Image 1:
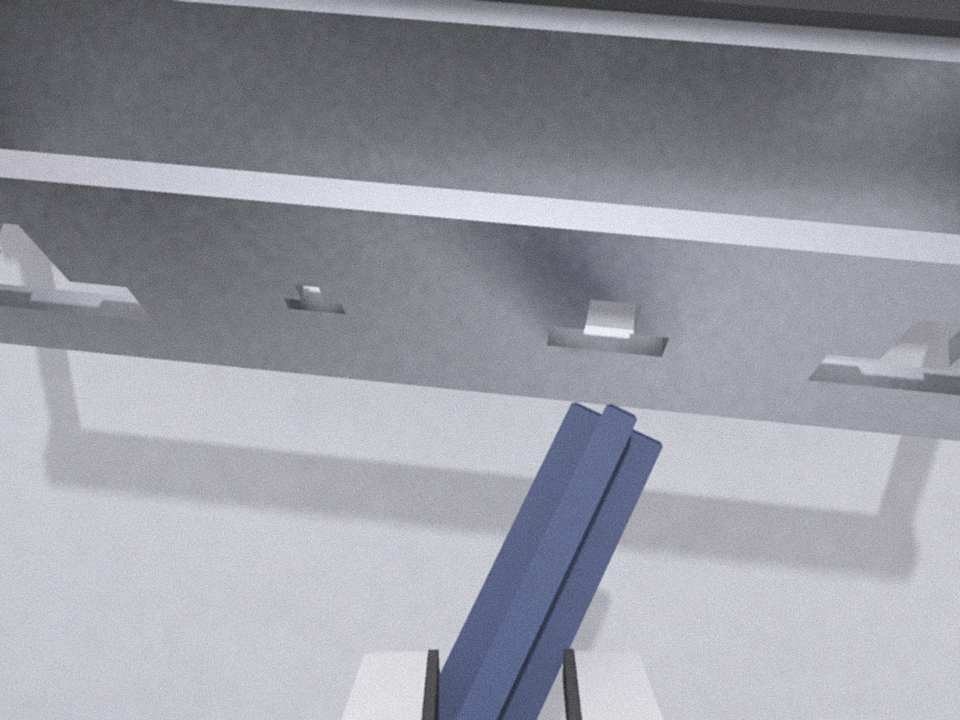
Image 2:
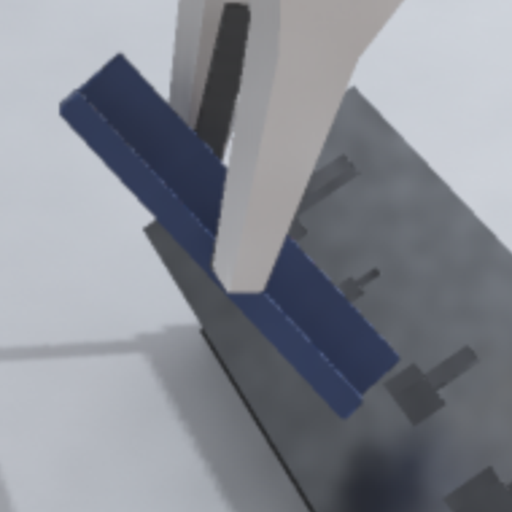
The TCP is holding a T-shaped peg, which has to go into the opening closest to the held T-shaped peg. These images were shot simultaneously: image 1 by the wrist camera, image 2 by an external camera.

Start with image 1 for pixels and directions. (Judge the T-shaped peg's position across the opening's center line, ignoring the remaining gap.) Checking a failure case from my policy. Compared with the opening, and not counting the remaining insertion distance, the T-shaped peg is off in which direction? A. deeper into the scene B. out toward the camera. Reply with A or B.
A
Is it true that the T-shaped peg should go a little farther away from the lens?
No
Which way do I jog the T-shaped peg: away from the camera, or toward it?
toward
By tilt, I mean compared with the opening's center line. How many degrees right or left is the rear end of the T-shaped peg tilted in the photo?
21° left.
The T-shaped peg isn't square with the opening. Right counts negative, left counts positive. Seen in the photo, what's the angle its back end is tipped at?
21°
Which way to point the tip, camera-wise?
Away from the camera.
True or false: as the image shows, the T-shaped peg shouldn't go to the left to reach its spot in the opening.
False
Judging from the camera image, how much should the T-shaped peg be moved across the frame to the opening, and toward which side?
1.6 mm toward the left
